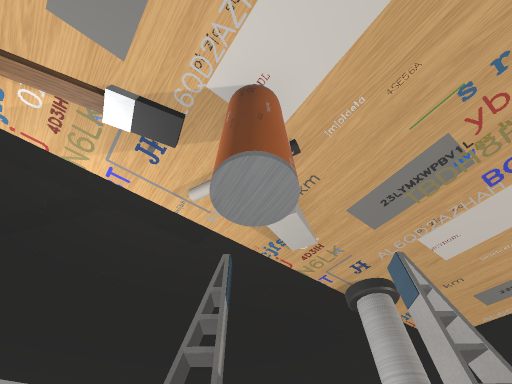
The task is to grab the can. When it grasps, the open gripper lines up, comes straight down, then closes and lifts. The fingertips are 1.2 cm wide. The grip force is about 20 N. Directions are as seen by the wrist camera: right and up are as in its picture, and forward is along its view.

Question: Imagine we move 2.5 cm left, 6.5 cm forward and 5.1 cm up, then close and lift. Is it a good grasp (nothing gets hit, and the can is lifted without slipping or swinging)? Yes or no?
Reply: Yes
